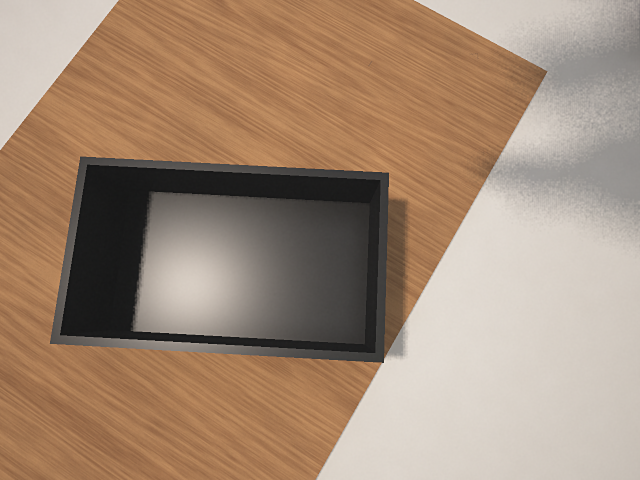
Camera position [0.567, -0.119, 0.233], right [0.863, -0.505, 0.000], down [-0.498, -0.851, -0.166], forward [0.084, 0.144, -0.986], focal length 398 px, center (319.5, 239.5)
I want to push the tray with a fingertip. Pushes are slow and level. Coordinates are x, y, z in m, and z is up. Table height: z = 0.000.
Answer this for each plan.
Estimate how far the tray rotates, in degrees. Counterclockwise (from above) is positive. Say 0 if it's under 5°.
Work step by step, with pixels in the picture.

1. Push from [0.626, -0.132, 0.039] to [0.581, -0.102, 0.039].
Center of mass: [238, 262]
Path: [437, 269] to [327, 263]
Looking along the push, its line passes 0.001 m left of the center of mass.
That leaves almost no lever to turn it.
Answer: 0
